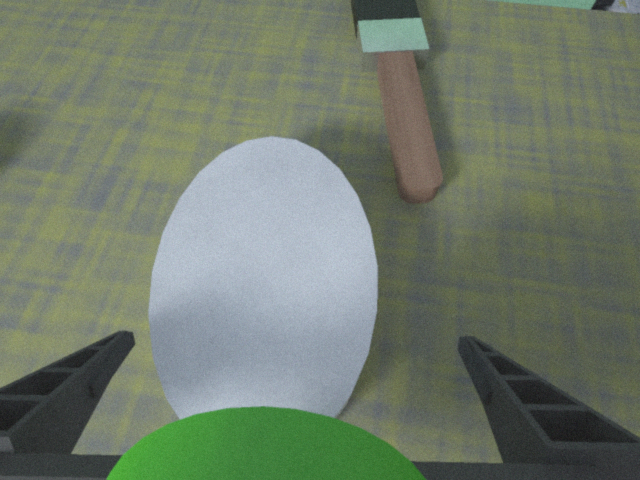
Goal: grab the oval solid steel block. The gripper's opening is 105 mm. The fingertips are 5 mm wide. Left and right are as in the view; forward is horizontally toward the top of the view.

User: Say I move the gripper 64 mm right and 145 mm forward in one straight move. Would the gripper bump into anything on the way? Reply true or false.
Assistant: true

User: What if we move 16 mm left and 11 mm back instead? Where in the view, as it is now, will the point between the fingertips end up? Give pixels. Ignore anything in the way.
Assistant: (243, 374)

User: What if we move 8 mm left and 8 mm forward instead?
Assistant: (272, 316)

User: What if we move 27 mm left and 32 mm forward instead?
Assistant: (222, 251)

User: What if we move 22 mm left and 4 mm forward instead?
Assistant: (230, 328)

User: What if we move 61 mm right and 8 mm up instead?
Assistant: (492, 332)
